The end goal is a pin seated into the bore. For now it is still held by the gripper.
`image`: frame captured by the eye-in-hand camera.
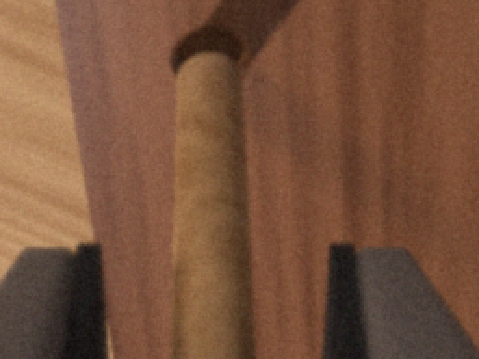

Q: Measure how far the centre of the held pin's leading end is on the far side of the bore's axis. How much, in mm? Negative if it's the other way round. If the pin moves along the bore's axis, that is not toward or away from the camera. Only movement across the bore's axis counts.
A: 0.9

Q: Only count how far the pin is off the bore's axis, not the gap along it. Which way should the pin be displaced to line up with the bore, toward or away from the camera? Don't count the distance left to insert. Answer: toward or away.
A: toward

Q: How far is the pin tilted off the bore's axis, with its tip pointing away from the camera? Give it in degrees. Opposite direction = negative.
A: 0
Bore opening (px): [211, 59]
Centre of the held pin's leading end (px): [210, 78]
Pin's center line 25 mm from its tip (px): [212, 333]
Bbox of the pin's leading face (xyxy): [177, 52, 242, 103]
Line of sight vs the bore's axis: 38°
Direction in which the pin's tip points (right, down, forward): [-0.01, -0.49, 0.87]
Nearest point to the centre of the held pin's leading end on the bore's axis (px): [211, 69]
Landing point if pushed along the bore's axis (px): [210, 68]
